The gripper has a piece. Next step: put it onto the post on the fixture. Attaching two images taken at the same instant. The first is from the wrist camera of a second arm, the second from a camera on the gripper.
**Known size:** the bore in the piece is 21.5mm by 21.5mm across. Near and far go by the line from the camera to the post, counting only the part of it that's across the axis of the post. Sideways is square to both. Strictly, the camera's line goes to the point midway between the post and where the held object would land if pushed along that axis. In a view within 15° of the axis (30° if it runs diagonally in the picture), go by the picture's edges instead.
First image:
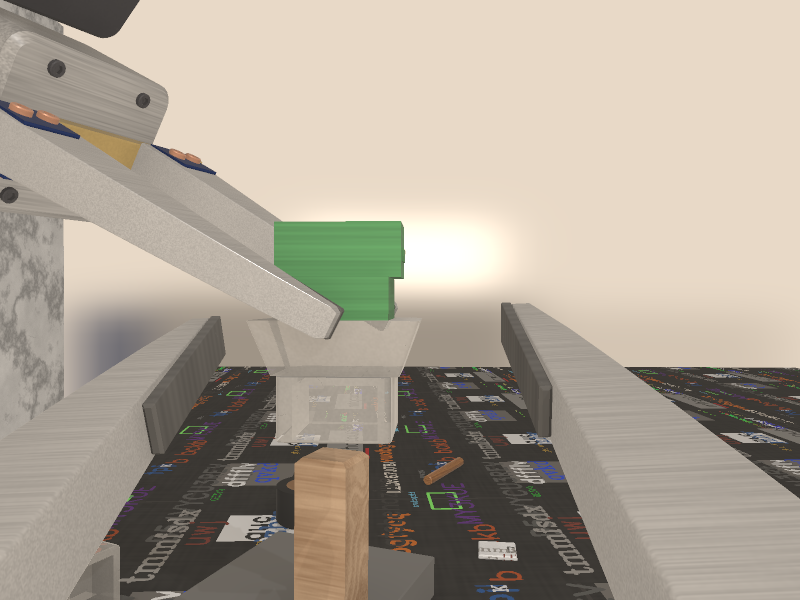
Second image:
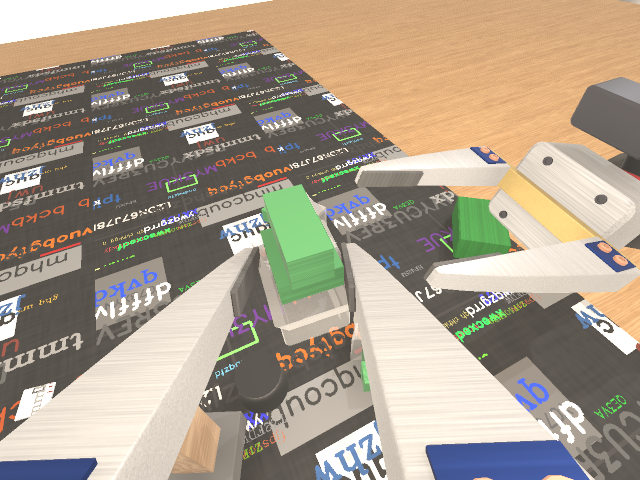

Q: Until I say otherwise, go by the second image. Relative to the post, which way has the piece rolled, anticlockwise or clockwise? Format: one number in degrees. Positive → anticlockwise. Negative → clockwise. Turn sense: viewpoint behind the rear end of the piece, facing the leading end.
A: 18
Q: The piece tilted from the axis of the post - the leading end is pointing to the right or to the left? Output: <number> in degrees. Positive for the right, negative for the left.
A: 1
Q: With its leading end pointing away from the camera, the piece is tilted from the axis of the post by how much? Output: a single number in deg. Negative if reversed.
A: 0
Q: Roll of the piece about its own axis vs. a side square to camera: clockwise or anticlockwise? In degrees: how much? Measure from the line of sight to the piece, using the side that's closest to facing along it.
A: 10° anticlockwise
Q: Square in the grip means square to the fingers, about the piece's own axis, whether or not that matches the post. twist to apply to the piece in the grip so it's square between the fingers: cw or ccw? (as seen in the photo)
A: cw
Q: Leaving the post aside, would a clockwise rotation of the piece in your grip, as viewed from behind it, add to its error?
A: No
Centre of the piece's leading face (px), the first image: (340, 431)
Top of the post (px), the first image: (332, 454)
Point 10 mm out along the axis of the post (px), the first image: (333, 428)
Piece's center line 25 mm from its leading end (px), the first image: (341, 337)
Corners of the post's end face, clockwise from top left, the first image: (302, 457), (323, 447), (362, 451), (343, 462)
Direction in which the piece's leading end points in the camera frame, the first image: [0.00, 1.00, 0.00]
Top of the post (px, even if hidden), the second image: (155, 420)
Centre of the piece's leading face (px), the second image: (309, 307)
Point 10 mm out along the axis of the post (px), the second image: (145, 413)
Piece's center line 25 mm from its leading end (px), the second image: (303, 274)
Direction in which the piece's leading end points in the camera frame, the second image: [0.06, 0.67, 0.74]
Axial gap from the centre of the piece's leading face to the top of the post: 25.9 mm
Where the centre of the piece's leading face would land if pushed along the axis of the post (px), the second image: (312, 334)
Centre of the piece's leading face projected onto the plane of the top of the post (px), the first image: (340, 528)
